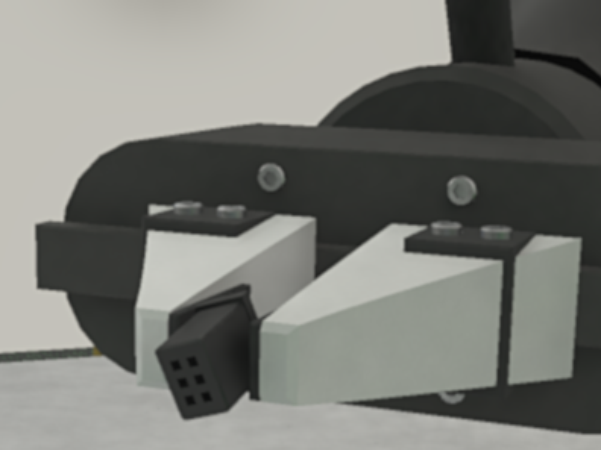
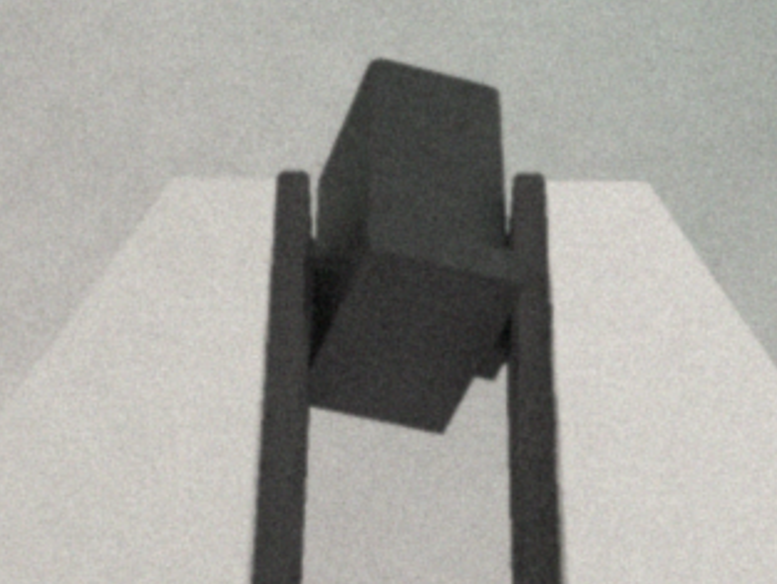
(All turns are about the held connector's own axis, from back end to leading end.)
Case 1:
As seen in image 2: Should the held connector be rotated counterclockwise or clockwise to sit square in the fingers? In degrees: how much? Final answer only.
counterclockwise, 18.5°
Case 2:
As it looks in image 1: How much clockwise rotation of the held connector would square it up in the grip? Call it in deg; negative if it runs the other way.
18.5
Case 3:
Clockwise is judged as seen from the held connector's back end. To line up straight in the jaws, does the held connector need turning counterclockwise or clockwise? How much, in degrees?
counterclockwise, 18.5°
